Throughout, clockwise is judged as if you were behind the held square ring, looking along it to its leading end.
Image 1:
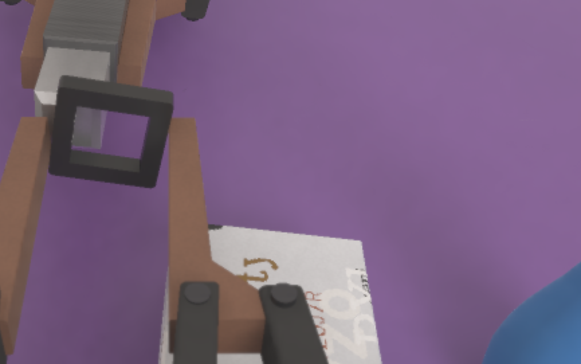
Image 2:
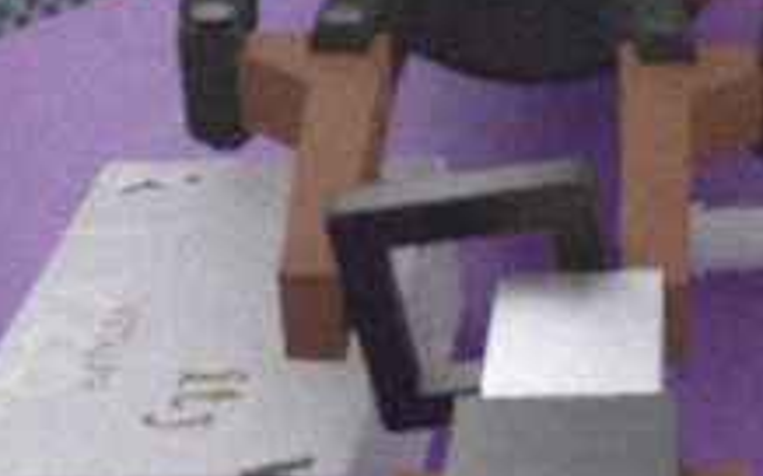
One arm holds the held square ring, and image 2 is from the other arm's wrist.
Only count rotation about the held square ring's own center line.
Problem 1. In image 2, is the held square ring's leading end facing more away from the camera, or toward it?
Toward

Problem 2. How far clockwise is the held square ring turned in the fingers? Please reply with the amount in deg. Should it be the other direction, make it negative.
10

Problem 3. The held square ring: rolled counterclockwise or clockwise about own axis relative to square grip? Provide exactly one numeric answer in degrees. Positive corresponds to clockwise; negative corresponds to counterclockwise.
10
